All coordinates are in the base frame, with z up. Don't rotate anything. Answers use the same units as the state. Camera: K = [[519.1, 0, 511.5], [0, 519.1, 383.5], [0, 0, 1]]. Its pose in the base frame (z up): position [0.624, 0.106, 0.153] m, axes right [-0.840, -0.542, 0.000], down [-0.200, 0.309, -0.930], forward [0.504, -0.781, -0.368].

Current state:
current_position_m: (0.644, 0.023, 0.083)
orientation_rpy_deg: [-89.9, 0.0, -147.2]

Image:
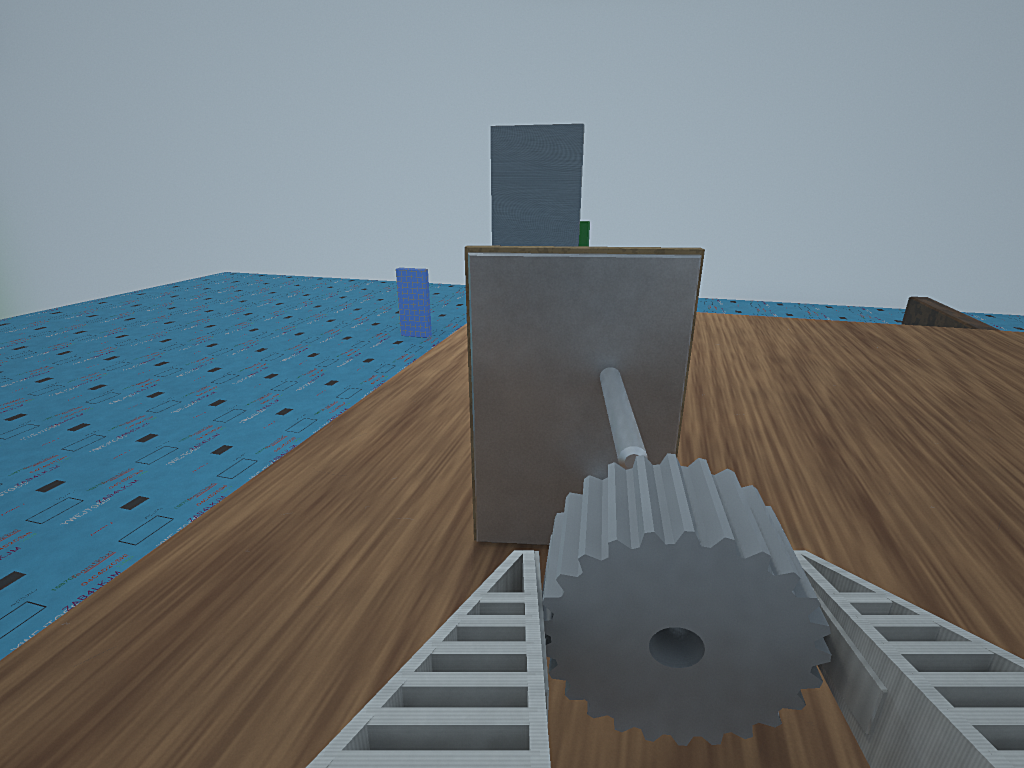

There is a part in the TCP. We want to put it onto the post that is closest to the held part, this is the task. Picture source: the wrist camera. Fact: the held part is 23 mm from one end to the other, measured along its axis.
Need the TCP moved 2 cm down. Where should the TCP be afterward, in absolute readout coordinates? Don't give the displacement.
(0.644, 0.023, 0.063)
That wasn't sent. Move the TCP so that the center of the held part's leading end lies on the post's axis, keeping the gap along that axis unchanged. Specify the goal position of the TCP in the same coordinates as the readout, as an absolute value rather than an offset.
(0.644, 0.023, 0.083)
